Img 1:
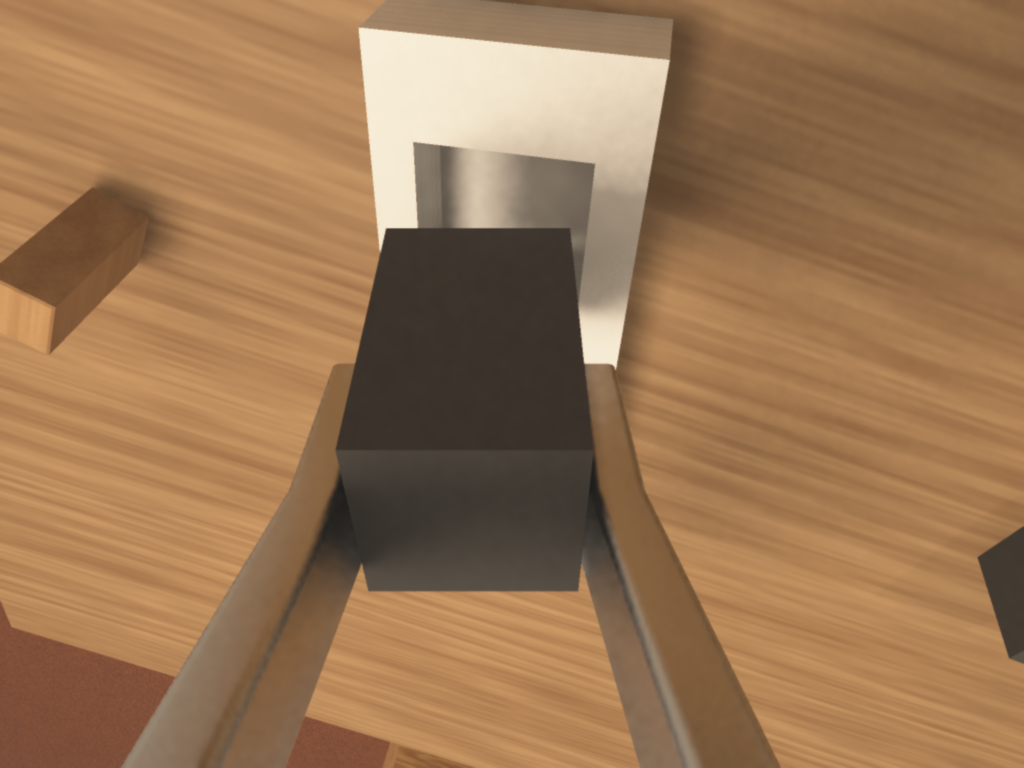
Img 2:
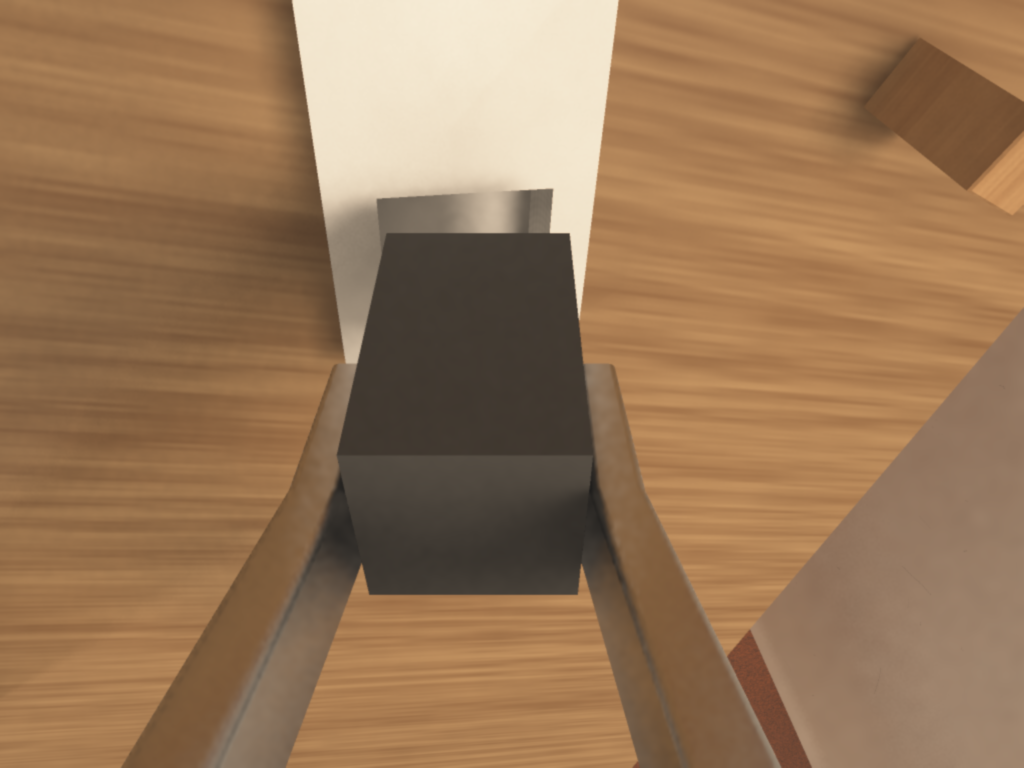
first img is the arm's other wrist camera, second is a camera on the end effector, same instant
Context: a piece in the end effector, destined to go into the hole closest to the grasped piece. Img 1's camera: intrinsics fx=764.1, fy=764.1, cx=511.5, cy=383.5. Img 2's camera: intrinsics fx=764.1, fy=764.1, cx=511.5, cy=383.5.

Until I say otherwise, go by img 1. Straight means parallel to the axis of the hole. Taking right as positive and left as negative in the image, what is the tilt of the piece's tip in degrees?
-10°
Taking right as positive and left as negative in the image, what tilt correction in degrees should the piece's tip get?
10°
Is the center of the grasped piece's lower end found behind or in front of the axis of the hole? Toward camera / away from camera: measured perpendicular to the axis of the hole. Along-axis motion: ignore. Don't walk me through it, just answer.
behind
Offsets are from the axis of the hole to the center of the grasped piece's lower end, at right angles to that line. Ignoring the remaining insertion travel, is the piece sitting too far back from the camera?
Yes.
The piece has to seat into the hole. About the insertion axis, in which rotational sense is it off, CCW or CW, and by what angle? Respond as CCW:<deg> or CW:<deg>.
CCW:2
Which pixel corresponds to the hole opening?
[500, 233]
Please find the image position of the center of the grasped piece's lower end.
[480, 302]
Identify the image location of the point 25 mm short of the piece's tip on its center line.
[476, 377]
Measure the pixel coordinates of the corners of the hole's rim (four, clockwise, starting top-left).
[412, 141], [595, 163], [577, 313], [421, 291]
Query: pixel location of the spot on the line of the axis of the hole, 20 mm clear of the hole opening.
[483, 279]
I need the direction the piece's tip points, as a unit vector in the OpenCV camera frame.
[0.00, -0.68, 0.73]
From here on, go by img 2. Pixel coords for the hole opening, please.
[466, 267]
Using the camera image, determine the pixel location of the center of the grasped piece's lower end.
[480, 306]
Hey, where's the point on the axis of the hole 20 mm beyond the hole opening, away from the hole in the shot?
[478, 316]
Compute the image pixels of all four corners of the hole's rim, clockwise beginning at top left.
[376, 198], [553, 188], [542, 325], [389, 339]
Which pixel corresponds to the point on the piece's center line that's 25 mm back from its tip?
[477, 381]
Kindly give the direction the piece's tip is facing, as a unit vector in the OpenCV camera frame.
[0.00, -0.68, 0.73]
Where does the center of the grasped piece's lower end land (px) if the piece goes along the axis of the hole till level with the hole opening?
[467, 252]
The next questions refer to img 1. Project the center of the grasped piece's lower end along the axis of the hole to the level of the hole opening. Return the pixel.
[499, 249]
